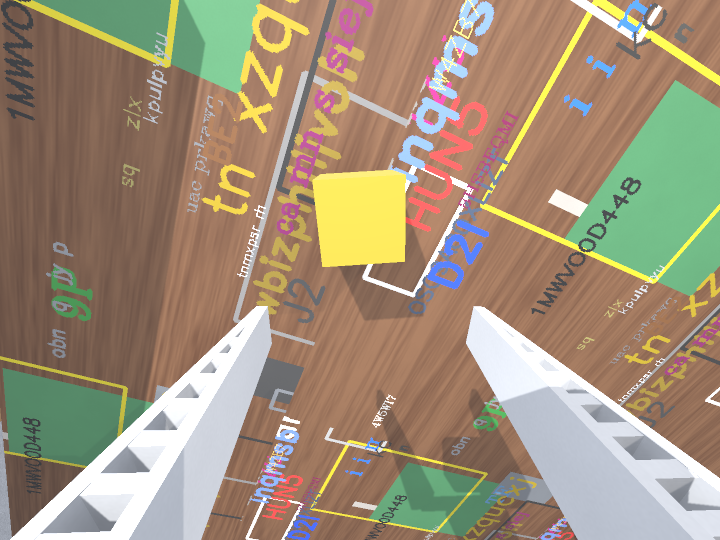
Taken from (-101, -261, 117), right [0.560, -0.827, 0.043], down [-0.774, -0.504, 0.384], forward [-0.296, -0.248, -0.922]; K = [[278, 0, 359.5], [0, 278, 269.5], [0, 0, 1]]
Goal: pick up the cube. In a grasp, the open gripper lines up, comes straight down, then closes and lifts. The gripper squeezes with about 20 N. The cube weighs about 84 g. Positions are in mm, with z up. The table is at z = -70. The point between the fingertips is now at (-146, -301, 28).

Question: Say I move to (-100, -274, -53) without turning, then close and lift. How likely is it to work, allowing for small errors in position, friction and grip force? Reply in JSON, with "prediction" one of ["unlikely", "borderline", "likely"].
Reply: {"prediction": "borderline"}
